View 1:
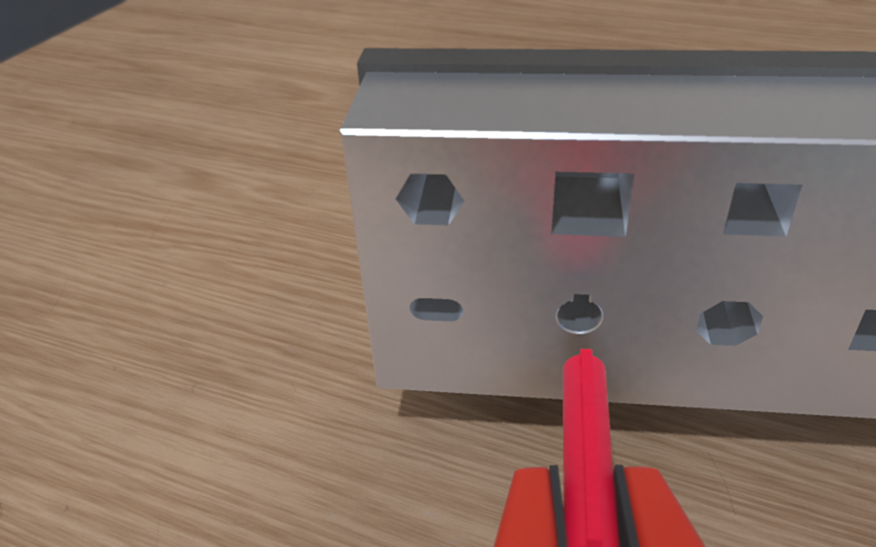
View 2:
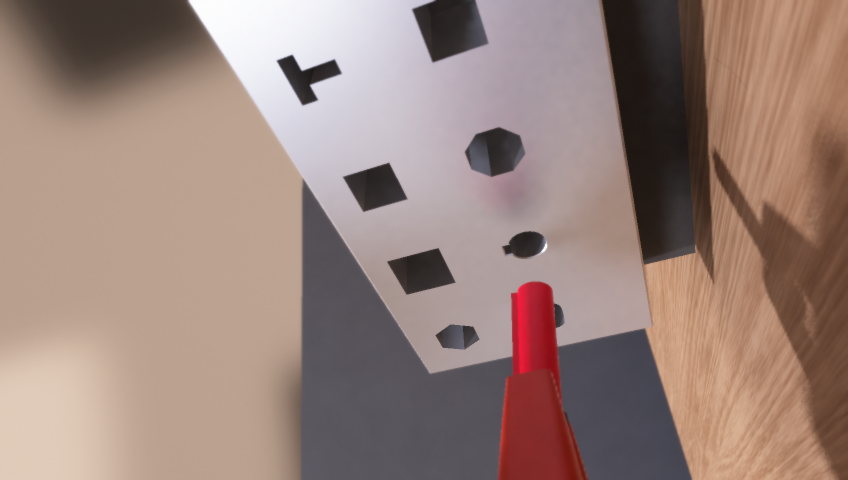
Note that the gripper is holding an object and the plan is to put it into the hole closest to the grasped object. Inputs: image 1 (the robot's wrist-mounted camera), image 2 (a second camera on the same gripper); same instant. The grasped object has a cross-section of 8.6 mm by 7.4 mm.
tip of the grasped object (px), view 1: [584, 370]
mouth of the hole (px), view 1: [579, 316]
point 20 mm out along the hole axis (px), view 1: [582, 395]
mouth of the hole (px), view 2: [527, 245]
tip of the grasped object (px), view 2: [534, 292]
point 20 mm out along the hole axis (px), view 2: [540, 314]
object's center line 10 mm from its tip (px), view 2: [537, 331]
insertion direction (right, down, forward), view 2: [-0.01, -0.70, 0.71]
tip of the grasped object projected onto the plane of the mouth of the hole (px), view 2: [526, 244]
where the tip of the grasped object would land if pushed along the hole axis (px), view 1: [581, 316]
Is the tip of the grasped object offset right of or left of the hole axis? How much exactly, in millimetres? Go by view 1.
0.4 mm right
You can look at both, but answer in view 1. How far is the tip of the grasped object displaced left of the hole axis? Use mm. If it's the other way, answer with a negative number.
-0.4
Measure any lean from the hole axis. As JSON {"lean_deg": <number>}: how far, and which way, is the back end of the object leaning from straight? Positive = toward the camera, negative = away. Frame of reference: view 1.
{"lean_deg": 6}
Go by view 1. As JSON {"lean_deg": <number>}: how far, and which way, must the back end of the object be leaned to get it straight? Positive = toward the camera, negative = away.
{"lean_deg": -6}
